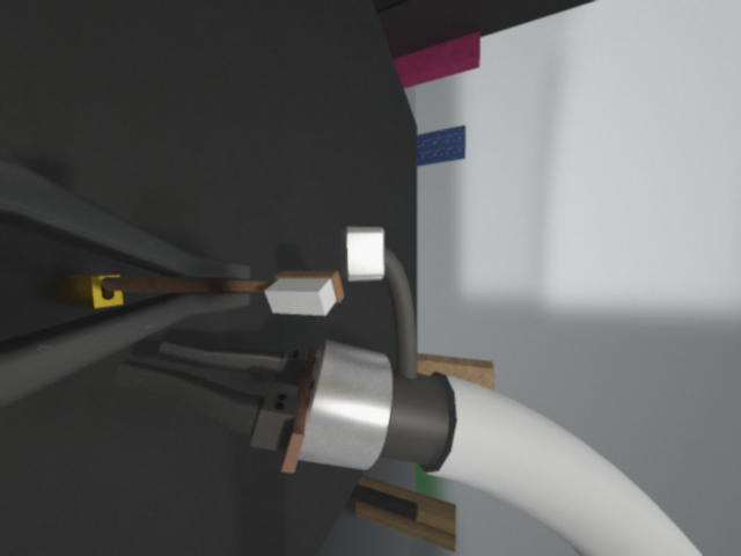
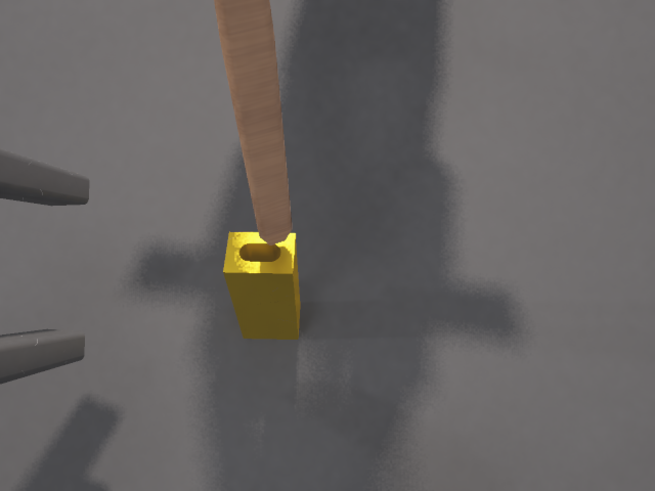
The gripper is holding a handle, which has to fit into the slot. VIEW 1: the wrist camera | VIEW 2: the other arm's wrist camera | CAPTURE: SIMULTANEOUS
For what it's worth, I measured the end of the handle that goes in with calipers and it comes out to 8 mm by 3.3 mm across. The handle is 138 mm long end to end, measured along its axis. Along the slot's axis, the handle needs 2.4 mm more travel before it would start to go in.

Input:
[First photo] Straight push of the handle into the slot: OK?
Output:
Not yet. Tilt the handle's back end 3° closer to the camera, pivoting on its leading end. Roll it 23° clockwise, as seen from its back end. Move the handle 3.6 mm down in the image and 2.7 mm farther from the camera. Then guide it straight in.

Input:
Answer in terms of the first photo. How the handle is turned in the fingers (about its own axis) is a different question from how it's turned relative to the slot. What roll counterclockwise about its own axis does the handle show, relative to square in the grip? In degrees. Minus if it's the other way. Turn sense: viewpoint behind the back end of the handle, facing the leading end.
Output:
30

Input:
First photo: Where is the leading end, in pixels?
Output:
[104, 284]

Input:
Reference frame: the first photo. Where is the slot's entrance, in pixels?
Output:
[107, 291]

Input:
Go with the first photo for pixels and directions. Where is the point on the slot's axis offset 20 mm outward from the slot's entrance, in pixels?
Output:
[129, 291]

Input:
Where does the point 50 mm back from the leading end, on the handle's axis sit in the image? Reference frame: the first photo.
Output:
[169, 284]

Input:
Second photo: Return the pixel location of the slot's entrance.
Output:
[260, 252]

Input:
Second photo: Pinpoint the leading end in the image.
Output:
[276, 239]

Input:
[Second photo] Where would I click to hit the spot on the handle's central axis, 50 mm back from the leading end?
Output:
[252, 71]

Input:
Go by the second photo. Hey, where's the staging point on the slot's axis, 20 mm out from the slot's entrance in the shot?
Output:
[250, 199]

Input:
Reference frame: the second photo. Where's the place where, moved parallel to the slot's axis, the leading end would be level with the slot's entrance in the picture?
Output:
[277, 245]

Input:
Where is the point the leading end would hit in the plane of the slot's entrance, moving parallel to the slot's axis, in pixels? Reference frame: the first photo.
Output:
[101, 284]

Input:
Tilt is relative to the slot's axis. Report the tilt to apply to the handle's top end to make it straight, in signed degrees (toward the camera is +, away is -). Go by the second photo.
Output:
-3°
